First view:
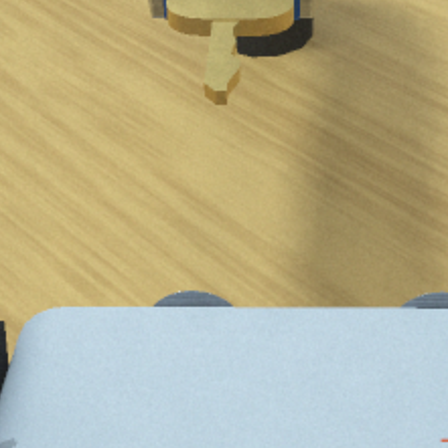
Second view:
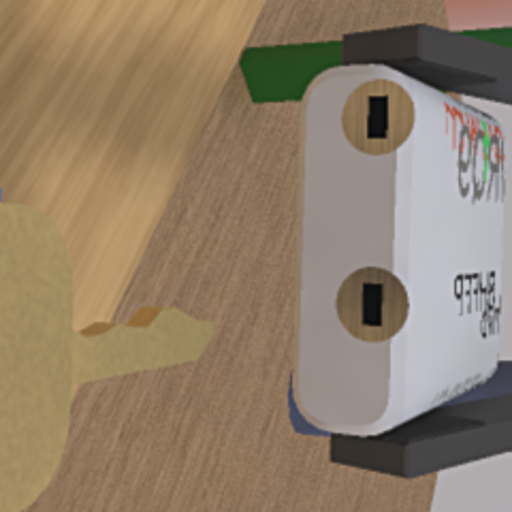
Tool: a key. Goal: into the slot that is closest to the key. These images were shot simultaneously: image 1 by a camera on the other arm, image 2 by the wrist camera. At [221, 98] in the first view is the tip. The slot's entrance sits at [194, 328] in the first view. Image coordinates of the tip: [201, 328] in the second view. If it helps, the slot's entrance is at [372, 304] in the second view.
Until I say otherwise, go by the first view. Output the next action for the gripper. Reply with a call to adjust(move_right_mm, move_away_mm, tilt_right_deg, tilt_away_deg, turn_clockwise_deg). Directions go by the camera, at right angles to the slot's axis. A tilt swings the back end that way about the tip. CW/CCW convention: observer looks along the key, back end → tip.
adjust(-0.2, -0.1, 0, 0, 0)
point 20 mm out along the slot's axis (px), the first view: [205, 229]
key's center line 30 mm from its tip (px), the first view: [229, 21]
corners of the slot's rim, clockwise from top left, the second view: [362, 282], [383, 283], [381, 326], [361, 325]
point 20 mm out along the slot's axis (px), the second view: [325, 311]
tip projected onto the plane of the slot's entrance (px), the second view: [371, 303]
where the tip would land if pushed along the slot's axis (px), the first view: [196, 329]
